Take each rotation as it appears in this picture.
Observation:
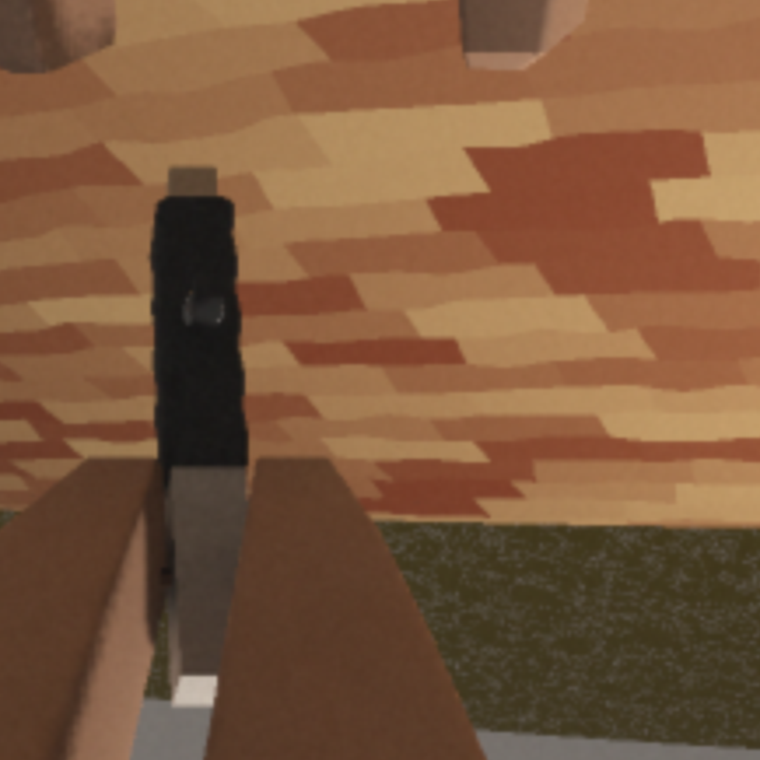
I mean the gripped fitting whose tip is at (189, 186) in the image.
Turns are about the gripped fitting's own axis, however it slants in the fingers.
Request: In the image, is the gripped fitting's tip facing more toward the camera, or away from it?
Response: Away
